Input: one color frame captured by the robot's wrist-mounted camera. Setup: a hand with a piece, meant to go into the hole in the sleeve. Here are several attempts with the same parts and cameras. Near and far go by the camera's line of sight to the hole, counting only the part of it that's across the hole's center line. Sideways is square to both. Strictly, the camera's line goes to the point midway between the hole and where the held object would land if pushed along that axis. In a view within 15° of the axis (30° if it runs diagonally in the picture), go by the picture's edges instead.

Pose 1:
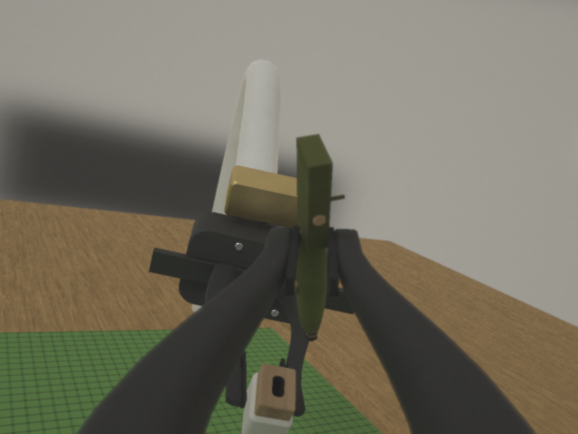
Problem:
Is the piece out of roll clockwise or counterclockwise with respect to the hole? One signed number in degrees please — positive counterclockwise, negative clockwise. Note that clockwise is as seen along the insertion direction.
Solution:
16

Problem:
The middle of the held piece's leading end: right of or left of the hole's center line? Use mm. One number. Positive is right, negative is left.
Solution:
1.9

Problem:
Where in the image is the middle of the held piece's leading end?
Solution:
(310, 333)

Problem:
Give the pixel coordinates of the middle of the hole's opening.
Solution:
(278, 386)

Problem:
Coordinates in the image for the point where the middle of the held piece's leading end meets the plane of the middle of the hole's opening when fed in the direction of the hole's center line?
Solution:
(282, 388)

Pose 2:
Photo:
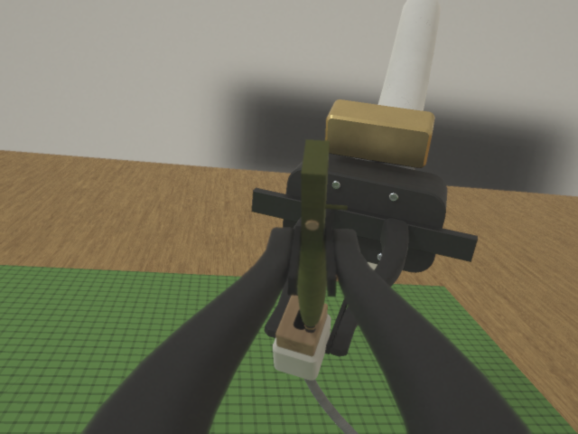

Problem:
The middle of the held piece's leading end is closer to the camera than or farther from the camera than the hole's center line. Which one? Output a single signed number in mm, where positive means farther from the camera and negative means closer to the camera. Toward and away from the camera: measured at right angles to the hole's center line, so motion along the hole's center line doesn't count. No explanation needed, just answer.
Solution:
-4.0

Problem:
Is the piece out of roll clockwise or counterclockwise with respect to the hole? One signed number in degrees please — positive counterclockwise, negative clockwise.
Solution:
12

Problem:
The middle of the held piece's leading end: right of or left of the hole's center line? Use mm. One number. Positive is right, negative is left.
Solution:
3.0

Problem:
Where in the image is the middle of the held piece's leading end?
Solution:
(310, 325)

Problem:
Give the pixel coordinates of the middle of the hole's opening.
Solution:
(302, 318)

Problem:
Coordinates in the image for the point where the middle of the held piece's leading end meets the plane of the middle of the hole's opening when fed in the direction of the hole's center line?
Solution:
(310, 328)

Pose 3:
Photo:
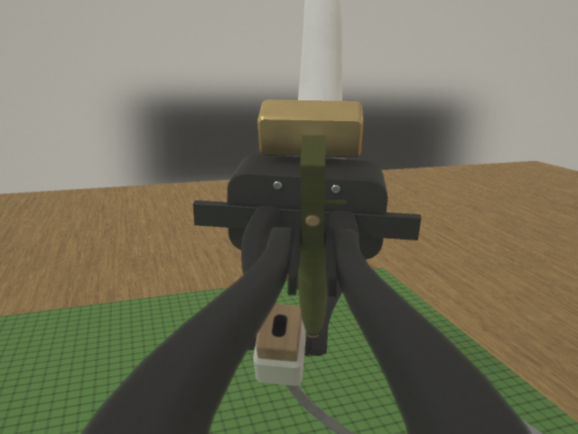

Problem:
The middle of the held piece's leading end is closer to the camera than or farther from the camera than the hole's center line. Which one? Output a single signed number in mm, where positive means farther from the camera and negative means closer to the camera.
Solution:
-3.7

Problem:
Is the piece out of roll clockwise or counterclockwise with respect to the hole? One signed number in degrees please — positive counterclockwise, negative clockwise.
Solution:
3

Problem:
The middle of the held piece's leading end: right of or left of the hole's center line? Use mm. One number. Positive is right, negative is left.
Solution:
11.5

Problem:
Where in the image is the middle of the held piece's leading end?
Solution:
(313, 334)

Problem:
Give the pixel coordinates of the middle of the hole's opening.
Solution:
(279, 325)

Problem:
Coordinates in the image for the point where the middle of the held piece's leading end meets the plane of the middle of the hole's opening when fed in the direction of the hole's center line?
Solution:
(313, 334)

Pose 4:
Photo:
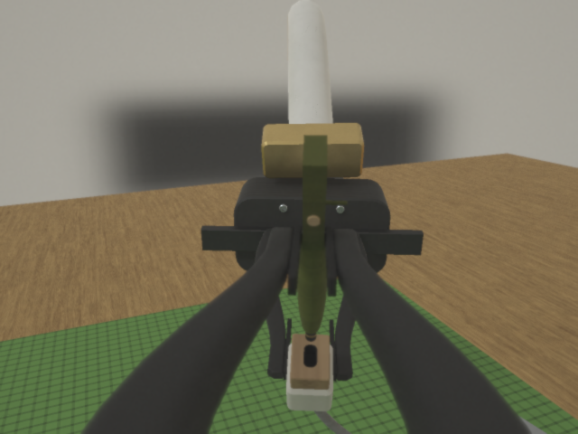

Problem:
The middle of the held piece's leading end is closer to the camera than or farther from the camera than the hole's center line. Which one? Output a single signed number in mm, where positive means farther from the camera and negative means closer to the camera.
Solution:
0.0

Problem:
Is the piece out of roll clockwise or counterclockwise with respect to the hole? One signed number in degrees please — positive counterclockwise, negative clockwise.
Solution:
0

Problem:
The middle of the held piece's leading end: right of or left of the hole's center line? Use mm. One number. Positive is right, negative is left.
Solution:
0.0

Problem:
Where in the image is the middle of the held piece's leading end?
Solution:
(310, 333)

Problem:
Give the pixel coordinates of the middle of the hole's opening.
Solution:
(310, 355)

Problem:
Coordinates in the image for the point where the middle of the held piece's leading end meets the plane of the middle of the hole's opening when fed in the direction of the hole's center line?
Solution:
(310, 355)

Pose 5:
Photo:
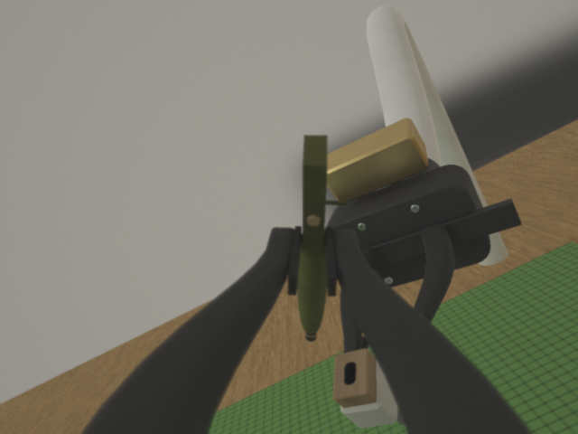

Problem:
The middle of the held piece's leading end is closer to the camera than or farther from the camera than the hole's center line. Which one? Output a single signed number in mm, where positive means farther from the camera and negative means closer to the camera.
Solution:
1.3

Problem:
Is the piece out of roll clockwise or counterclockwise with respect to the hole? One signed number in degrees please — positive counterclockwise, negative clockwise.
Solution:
3

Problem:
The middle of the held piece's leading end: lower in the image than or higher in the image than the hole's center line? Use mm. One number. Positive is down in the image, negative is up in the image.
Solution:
-0.3

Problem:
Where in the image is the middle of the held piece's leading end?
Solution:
(310, 333)

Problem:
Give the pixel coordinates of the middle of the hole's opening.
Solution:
(350, 373)

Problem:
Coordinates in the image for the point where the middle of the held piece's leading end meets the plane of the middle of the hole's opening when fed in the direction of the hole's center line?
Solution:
(348, 370)

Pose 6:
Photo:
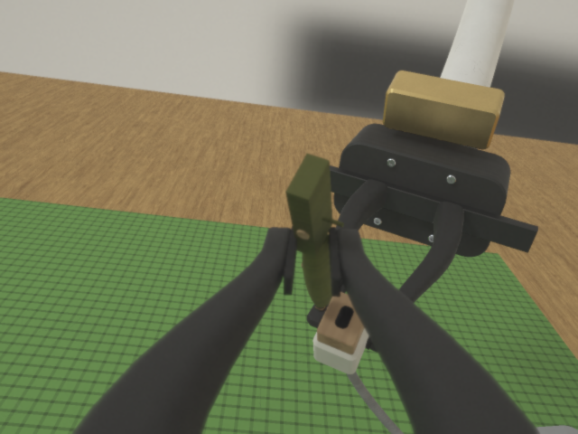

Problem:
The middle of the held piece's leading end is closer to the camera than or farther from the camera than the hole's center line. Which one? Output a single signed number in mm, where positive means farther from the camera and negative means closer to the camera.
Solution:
3.5

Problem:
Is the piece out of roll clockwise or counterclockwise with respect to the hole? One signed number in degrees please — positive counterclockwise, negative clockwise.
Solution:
0

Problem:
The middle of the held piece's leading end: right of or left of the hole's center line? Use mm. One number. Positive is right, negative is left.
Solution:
-7.6

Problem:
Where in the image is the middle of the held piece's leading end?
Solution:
(323, 303)

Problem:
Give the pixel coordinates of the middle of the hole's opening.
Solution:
(344, 317)

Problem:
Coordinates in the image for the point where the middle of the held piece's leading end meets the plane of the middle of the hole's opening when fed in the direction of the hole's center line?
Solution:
(323, 307)

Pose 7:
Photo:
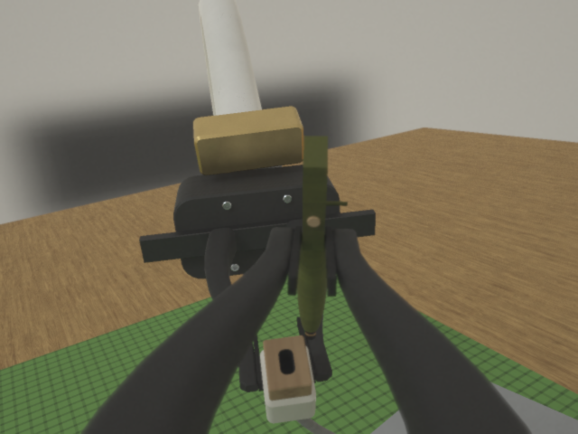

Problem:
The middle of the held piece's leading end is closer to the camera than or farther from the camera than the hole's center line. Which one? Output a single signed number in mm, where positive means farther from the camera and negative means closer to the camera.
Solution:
10.9

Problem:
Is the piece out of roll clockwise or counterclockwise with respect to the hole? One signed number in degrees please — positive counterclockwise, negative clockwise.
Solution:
-11

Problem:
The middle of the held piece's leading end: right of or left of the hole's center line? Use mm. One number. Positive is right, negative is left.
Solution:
8.1

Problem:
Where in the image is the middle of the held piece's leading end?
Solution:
(310, 332)

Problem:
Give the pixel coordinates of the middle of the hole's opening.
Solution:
(286, 361)

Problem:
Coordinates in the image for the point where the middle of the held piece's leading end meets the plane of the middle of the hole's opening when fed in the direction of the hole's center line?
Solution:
(310, 332)

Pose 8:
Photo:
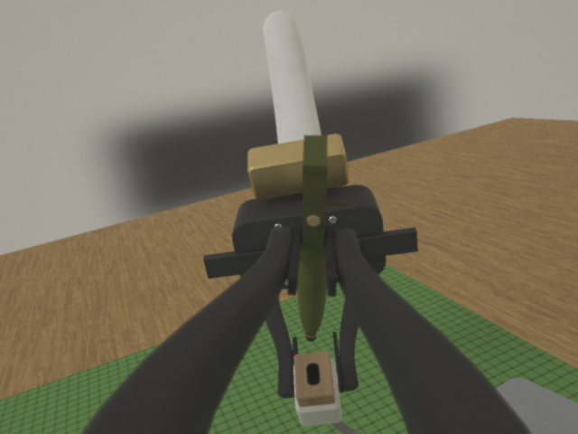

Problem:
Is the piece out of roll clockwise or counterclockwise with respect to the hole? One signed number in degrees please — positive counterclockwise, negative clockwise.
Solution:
-5

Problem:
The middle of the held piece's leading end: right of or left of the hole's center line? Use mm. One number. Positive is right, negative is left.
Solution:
2.6

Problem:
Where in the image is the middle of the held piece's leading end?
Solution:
(310, 333)

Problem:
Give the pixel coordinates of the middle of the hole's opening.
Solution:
(313, 373)

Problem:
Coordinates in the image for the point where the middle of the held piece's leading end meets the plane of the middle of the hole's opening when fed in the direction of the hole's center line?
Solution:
(319, 372)
